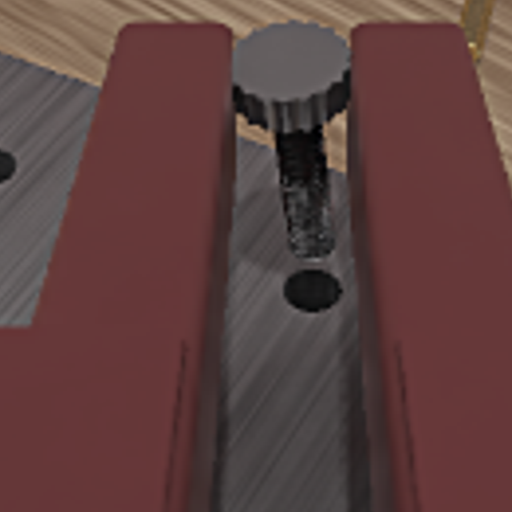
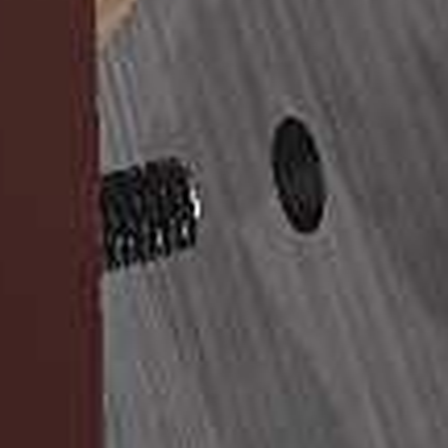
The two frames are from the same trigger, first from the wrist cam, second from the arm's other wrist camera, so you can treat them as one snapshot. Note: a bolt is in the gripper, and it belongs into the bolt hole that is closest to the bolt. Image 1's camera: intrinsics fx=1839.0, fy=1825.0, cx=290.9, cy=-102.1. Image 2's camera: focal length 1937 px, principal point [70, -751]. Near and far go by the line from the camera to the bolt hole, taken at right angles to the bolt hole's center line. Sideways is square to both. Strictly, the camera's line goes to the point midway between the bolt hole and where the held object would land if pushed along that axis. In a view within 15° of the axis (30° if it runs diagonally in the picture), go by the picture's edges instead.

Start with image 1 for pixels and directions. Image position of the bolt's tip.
[313, 245]
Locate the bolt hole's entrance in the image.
[312, 290]
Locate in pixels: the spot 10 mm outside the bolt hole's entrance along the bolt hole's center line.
[313, 221]
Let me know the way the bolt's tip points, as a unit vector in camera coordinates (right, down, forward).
[0.10, 0.81, 0.57]
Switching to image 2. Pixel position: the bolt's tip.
[185, 202]
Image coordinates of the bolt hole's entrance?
[297, 175]
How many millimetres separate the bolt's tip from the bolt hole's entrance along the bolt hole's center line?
7.4 mm
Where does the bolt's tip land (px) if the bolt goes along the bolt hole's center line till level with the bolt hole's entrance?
[304, 184]
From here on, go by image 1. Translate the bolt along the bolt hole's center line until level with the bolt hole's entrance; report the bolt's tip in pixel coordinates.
[312, 295]
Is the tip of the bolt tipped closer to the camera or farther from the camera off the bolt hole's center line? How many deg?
1° farther
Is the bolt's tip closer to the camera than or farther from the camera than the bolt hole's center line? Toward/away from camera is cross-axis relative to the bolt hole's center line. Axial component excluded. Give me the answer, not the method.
Closer
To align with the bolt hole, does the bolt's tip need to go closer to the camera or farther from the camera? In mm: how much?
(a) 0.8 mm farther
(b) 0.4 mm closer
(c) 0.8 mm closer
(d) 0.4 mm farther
a
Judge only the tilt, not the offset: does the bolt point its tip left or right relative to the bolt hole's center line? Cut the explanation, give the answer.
Right
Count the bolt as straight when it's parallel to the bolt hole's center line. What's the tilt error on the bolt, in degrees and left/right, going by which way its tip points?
6° right
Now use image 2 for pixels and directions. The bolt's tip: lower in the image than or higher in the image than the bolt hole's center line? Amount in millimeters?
0.5 mm lower
